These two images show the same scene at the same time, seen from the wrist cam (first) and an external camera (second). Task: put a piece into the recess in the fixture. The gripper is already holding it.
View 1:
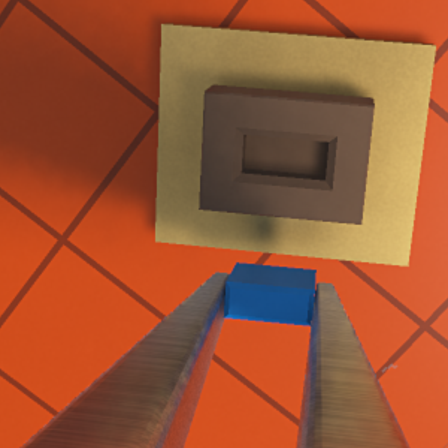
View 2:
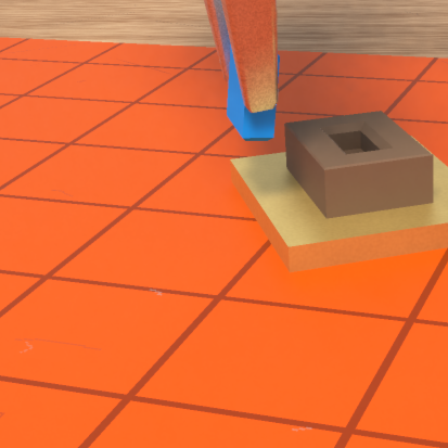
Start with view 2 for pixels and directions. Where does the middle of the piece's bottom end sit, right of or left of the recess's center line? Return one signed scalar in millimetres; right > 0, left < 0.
-23.9

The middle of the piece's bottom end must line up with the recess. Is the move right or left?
Right

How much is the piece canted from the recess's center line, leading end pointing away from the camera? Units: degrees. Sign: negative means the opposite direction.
-0.7

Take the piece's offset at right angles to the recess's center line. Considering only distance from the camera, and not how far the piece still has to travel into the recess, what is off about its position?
It is too close to the camera

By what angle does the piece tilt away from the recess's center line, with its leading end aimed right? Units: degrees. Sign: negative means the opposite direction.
-7.3

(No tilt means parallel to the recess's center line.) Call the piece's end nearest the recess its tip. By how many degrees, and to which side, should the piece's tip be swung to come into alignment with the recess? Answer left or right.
7.3 degrees, right

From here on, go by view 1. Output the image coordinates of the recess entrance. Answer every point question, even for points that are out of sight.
[284, 159]

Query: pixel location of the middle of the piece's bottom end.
[275, 281]

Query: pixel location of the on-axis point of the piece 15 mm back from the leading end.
[270, 298]

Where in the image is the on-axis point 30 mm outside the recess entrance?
[270, 193]

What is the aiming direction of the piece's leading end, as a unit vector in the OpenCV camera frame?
[0.07, -0.18, 0.98]

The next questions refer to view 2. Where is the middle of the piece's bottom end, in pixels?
[249, 130]

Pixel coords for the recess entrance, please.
[355, 137]

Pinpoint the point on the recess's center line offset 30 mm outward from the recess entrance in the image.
[351, 7]

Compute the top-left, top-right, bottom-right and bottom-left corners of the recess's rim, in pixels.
[327, 128], [360, 124], [384, 146], [350, 151]

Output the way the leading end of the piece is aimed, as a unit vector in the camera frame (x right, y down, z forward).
[-0.09, 0.92, 0.38]

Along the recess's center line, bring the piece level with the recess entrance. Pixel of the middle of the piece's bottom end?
[250, 151]

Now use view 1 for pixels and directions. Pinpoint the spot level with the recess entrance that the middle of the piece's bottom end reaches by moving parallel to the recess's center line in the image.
[277, 273]

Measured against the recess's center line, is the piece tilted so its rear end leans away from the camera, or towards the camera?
Towards

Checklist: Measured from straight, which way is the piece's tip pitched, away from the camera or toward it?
The tip is pitched 7.3° away from the camera.
